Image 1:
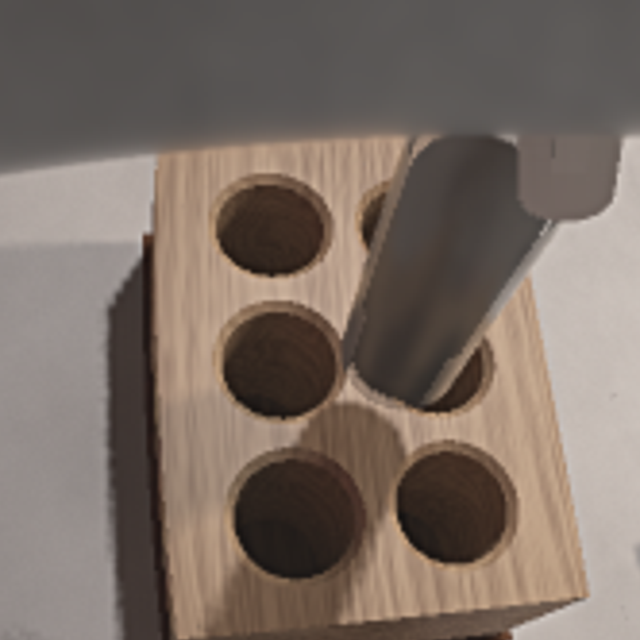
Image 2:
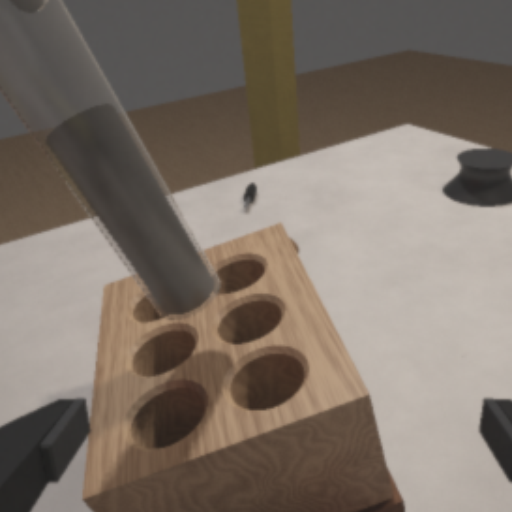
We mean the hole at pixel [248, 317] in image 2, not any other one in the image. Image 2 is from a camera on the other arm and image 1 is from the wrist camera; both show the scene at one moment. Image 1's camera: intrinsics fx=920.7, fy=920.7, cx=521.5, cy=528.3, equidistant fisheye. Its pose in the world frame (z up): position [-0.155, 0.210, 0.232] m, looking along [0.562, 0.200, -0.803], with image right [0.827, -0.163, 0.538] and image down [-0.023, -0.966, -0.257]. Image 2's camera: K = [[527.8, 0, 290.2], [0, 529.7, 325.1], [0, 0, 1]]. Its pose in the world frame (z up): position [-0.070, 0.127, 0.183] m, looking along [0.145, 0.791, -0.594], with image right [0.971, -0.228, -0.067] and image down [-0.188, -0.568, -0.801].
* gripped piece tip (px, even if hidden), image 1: (399, 354)
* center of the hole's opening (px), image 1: (433, 357)
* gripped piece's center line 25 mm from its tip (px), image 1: (423, 304)
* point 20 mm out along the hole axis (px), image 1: (460, 318)
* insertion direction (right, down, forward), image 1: [-0.37, 0.25, 0.90]
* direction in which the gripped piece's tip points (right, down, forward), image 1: [-0.29, 0.17, 0.94]
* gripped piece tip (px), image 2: (189, 296)
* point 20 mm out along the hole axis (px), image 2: (231, 275)
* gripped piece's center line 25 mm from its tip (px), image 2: (153, 239)
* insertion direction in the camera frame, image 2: [0.25, 0.75, 0.61]
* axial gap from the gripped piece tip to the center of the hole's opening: 23 mm
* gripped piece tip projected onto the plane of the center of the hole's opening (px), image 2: (213, 346)
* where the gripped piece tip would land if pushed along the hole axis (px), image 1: (372, 399)
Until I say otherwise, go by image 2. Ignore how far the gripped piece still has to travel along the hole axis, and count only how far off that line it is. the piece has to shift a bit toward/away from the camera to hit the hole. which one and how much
away, 8 mm
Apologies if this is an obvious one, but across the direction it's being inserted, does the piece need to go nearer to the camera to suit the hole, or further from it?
further
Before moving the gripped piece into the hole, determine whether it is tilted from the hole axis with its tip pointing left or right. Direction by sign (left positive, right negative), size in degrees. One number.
-6
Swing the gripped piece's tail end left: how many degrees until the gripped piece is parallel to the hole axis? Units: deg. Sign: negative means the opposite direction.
-6
